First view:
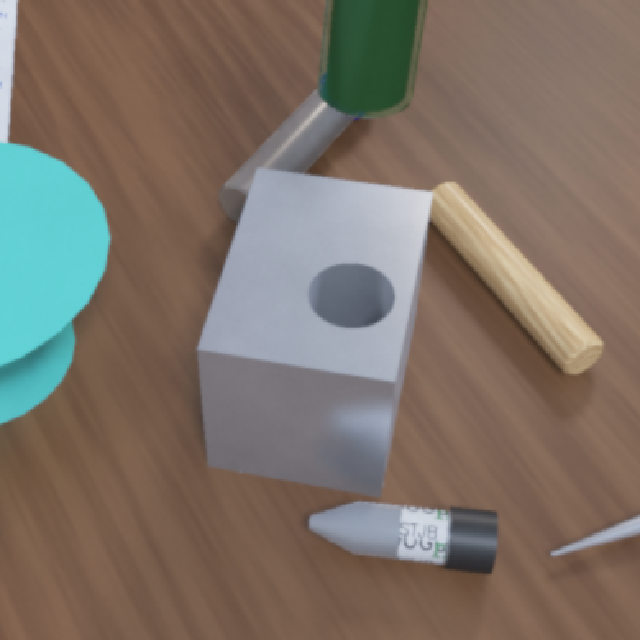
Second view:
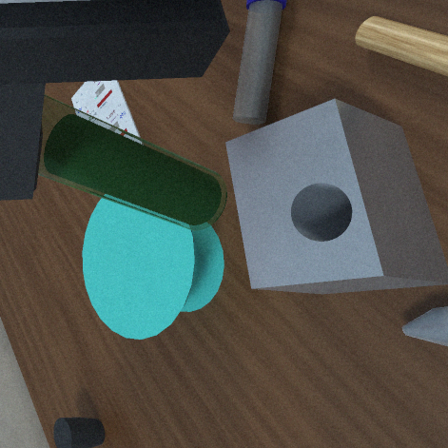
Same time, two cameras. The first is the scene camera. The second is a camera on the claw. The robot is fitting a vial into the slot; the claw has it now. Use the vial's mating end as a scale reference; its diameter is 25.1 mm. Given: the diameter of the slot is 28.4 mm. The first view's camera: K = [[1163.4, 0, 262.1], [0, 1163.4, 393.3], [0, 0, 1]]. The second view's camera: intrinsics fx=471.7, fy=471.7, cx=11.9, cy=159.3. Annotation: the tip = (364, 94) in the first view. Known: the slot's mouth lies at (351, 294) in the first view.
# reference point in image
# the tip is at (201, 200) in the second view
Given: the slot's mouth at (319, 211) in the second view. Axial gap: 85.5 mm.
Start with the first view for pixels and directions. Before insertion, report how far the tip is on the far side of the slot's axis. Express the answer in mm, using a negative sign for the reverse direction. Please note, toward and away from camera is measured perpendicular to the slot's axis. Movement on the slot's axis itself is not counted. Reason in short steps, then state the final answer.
The first view: tip at (364, 94), slot at (351, 294)
The second view: tip at (201, 200), slot at (319, 211)
Let g be the gap along the axis, d the offset away from the first view's camera, and s the offset to the right in the first view
s ≈ -0.2 mm
In the first view it looks 52.5 mm out along the axis: 0.67 g + 0.74 d = 52.5
In the second view it looks 5.3 mm across the axis (down is positive): -0.84 d - 0.54 s = 5.3
Solving: g = 85.2 mm, d = -6.2 mm
Answer: -6.2
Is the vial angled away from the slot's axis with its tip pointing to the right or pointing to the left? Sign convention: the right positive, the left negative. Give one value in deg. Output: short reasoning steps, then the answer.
Tip at (364, 94)
20 mm back along its center line: (373, 24)
If it were straight, that would be at (369, 29)
The difference has a component of 3.9 px to the right
At about 4.01 px/mm, that's 3.9 / 4.01 = 1.0 mm
Its rear end leans asin(1.0 / 20) = 3° that way, so its tip points to the left
Answer: -3
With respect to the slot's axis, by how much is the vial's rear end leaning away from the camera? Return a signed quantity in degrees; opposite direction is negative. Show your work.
If it were straight, the vial would be seen about 51° from end-on
It's seen about 59° from end-on
Its rear end leans 59 - 51 = 8° further from the camera, so its tip points nearer to the camera
Answer: 8
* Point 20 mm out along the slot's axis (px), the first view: (354, 251)
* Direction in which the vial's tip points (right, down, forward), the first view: [-0.05, 0.70, 0.71]
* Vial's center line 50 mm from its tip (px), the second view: (104, 161)
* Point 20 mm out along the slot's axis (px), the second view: (295, 206)
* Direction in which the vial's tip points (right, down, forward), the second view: [0.85, 0.31, 0.43]
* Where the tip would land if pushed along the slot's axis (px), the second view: (324, 224)
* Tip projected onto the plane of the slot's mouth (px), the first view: (349, 309)
